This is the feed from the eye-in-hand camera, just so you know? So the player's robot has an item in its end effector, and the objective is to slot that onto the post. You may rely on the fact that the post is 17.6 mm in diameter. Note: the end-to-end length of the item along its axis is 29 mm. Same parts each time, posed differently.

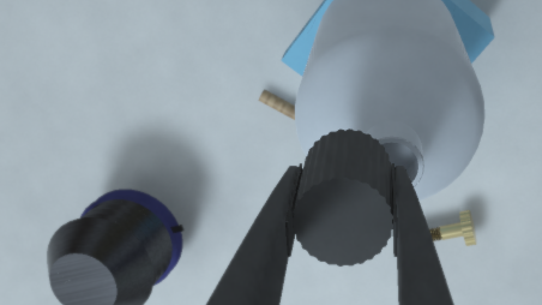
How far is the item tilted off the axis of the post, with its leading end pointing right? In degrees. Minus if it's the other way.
0
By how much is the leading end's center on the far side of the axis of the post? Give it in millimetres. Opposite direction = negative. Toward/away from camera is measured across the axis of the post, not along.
0
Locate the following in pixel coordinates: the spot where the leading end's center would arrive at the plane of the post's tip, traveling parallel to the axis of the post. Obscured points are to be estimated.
(348, 164)

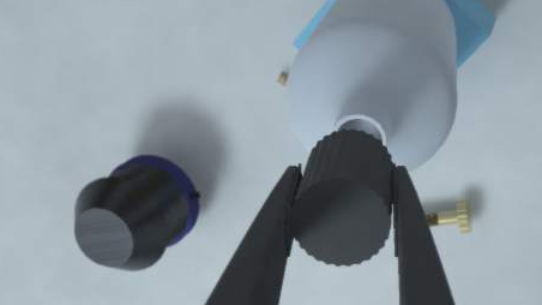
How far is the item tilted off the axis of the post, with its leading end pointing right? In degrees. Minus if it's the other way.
-3
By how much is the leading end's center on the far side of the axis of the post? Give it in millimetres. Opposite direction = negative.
-4
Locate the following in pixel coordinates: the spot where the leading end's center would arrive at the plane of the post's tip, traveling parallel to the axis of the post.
(362, 130)

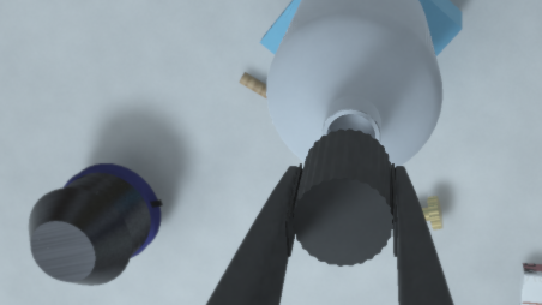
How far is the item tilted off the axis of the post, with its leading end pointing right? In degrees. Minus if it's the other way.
0
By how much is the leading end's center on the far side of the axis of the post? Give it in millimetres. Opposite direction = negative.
0
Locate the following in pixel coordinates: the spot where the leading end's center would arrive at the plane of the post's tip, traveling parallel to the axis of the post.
(350, 137)

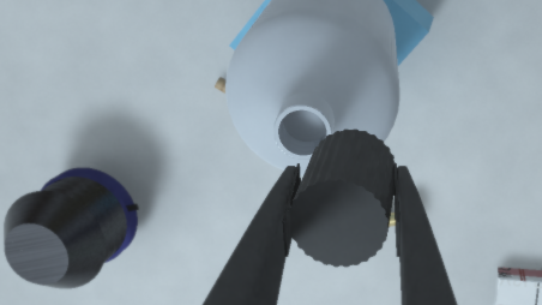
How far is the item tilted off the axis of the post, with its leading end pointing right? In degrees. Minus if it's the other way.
5
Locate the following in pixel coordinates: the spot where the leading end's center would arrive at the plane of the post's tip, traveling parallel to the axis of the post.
(356, 134)

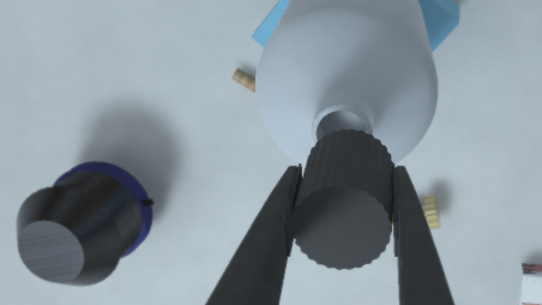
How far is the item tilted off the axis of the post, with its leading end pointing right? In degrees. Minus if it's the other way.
2
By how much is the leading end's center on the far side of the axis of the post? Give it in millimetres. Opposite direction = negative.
3
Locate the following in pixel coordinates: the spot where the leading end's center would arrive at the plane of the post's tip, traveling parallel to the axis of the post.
(352, 146)

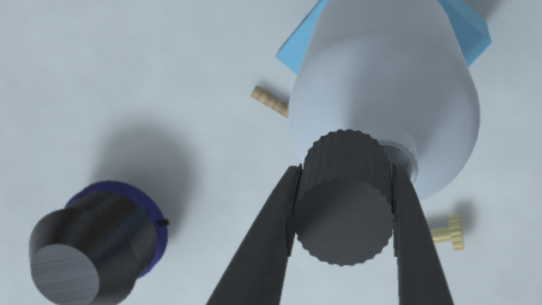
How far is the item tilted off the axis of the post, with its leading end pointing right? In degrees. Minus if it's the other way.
-1
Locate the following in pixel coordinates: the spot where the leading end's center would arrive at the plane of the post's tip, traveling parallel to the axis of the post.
(347, 169)

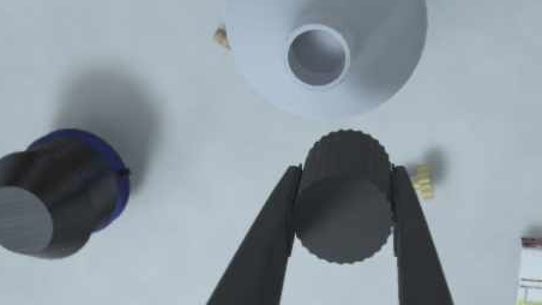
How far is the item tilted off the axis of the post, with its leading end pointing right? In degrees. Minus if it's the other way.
0
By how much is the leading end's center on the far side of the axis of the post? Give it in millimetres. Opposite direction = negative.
28
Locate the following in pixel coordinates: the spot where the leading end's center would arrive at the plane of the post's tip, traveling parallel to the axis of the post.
(348, 166)

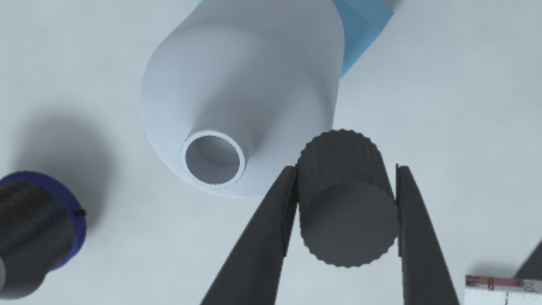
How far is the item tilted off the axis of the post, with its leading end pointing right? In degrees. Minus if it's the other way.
-7
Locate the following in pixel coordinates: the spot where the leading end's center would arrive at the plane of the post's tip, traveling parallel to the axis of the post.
(340, 166)
